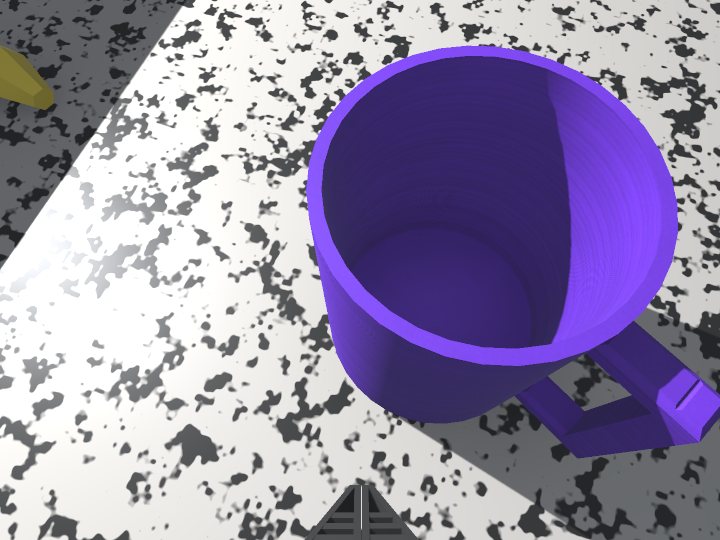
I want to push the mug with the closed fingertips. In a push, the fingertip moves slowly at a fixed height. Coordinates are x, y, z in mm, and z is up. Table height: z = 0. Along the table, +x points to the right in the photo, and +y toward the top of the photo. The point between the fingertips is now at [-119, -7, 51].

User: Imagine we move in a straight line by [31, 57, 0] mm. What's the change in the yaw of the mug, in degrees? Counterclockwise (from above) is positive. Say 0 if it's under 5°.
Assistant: 0
